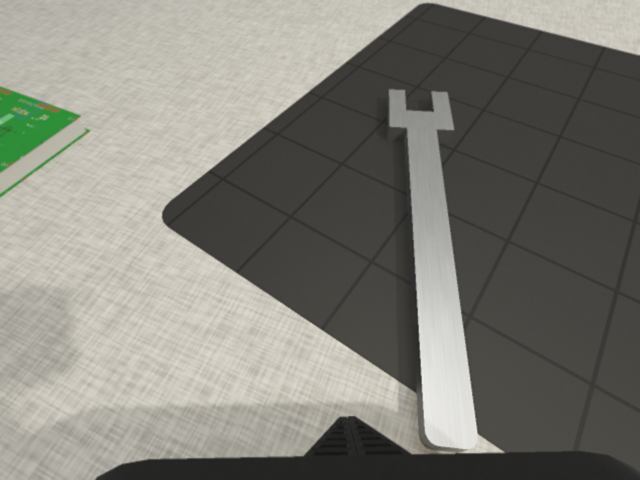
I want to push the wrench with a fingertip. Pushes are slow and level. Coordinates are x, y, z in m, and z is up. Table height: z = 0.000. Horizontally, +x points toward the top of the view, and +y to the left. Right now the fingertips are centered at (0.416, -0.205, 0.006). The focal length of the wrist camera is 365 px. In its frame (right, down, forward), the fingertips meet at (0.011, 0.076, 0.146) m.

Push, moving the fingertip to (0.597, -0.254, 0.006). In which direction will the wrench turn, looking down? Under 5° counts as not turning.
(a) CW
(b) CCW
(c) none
c

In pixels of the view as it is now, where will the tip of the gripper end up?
(406, 138)

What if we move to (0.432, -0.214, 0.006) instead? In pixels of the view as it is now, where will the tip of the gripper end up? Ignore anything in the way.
(366, 388)

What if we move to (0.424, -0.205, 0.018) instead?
(348, 402)
